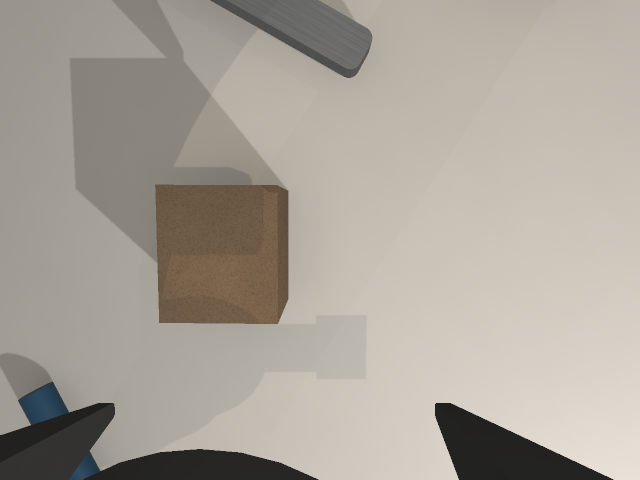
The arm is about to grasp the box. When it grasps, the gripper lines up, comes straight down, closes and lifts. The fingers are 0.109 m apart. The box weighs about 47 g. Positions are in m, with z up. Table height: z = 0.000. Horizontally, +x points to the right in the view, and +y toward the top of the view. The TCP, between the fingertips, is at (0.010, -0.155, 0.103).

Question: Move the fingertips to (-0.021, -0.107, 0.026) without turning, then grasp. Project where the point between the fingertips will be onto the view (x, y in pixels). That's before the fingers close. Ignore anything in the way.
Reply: (234, 247)

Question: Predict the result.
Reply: It's held firmly, and lifts cleanly.
